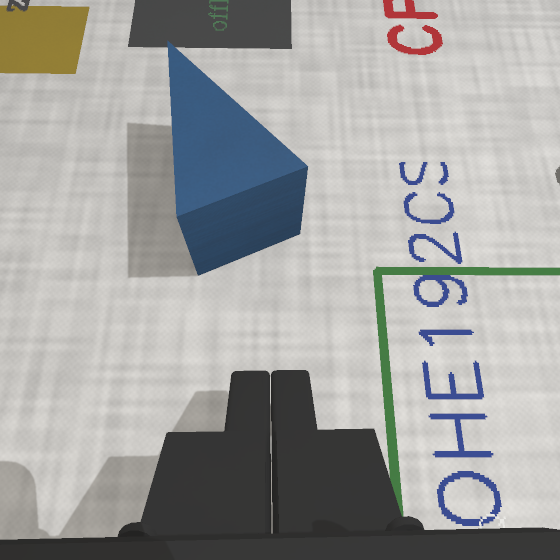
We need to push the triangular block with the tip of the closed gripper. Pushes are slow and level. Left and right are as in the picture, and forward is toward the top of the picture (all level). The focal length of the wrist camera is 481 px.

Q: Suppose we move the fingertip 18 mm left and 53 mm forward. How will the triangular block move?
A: It slides, and turns clockwise by about 25° (seen from above).
